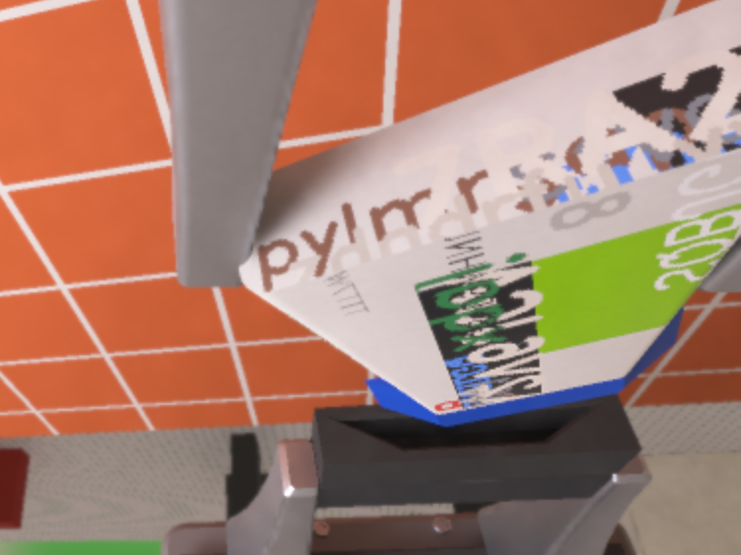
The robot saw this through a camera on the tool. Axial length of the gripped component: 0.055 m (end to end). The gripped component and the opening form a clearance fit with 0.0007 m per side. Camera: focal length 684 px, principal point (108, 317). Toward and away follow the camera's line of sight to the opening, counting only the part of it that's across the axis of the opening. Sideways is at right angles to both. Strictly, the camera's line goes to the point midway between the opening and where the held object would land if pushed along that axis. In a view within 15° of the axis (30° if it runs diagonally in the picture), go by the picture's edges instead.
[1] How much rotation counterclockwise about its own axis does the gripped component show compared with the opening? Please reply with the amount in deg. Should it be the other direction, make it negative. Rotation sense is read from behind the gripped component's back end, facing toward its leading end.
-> 1

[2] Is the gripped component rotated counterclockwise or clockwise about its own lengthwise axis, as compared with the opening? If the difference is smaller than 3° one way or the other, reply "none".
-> none

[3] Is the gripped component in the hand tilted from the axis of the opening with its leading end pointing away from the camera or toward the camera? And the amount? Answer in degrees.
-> 16° away

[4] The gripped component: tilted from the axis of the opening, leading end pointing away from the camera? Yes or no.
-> Yes

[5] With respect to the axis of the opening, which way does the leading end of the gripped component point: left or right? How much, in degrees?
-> 13° right

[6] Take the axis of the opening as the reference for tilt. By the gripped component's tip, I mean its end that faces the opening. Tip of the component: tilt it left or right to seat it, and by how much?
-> Left by 13°

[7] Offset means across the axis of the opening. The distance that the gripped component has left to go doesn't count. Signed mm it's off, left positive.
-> -4.2 mm

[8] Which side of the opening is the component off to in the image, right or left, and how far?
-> Right, 4.2 mm

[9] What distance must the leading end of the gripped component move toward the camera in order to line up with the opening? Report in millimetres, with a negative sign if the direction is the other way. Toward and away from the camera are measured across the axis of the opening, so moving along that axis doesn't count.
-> -5.4

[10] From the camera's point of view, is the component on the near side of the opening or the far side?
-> The near side.
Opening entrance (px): (468, 427)
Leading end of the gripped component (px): (522, 396)
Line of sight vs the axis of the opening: 30°
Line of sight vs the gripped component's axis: 21°
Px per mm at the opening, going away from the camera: 5.0
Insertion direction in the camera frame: [0.18, 0.57, 0.80]
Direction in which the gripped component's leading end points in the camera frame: [0.51, 0.44, 0.74]
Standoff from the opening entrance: 24.3 mm
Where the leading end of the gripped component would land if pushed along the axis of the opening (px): (479, 464)
